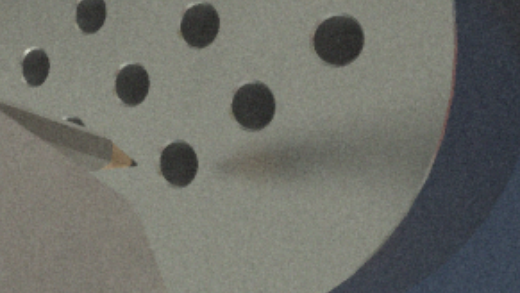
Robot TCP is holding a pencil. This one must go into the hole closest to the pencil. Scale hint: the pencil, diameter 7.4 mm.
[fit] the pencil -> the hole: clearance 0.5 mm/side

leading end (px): (135, 164)
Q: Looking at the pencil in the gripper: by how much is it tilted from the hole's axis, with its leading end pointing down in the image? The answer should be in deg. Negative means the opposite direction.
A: 7.4
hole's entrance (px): (176, 163)
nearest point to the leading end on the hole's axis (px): (135, 160)
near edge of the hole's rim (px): (195, 164)
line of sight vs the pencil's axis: 29.6 degrees
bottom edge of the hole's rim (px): (176, 185)
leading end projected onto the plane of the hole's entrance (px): (176, 167)
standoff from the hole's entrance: 12.1 mm
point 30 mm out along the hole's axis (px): (70, 156)
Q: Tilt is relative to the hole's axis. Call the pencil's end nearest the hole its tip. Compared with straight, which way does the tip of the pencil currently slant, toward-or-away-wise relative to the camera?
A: Away from the camera
